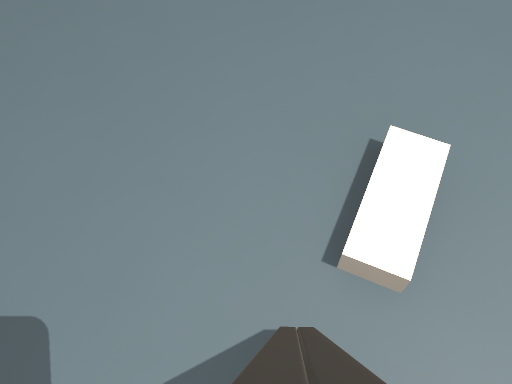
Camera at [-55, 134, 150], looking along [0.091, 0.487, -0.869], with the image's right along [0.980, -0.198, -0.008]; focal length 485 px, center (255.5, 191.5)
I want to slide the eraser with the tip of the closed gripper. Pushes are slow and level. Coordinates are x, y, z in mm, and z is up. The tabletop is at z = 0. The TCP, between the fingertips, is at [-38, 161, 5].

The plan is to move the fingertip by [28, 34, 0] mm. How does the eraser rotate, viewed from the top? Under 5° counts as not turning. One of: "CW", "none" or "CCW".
CW

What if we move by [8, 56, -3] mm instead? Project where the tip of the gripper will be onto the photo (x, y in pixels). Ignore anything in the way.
[280, 186]
